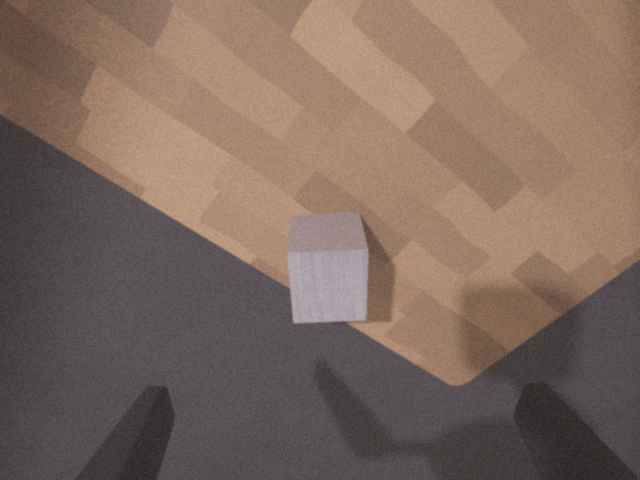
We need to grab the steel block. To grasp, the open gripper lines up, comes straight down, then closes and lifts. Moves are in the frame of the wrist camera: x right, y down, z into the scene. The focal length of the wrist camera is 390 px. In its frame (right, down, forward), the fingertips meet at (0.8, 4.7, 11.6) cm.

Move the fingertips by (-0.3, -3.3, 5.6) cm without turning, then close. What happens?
It's held firmly, and lifts cleanly.

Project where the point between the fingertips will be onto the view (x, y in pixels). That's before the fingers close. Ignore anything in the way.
(331, 273)

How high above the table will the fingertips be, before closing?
1.5 cm

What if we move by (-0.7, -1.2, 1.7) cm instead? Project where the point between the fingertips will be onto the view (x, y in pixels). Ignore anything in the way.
(321, 344)

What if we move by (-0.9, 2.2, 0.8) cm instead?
(317, 460)
